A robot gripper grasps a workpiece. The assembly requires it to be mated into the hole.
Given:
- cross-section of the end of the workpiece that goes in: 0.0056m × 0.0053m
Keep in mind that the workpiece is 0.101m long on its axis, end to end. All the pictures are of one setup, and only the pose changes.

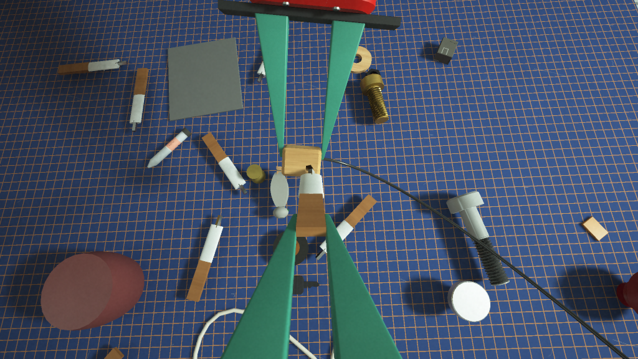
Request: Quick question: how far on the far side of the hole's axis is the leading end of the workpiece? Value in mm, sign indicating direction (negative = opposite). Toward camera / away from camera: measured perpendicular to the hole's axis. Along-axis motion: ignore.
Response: 1.6
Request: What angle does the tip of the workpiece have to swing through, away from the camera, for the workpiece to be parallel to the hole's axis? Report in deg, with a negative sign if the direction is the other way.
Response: 0
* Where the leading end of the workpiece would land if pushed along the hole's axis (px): (311, 170)
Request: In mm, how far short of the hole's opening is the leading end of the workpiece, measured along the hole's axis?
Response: Can't tell exactly at this size: roughly 0 to 16 mm. A closer look would settle it.

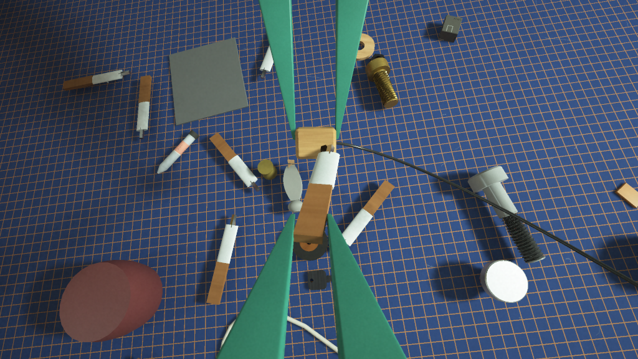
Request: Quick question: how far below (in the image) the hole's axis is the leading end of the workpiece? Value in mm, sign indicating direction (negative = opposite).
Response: -1.5
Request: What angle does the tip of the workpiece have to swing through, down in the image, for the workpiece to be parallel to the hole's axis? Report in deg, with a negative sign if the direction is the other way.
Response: 16
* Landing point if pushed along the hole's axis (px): (330, 147)
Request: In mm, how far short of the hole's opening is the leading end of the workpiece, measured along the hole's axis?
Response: Can't tell exactly from nearly end-on: roughly 0 to 13 mm. A look from the side would help.

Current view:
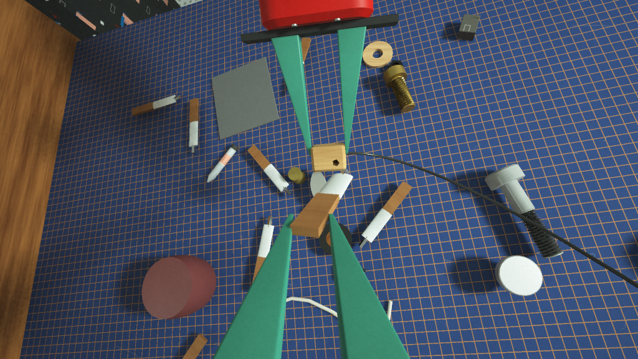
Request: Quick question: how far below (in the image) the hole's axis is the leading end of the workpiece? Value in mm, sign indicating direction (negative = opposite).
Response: -2.0
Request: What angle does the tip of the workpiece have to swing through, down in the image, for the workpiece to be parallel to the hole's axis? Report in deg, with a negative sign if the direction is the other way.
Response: 0
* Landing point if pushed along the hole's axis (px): (346, 161)
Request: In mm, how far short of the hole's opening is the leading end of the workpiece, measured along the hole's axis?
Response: Can't tell exactly from nearly end-on: roughly 21 to 48 mm. A look from the side would help.
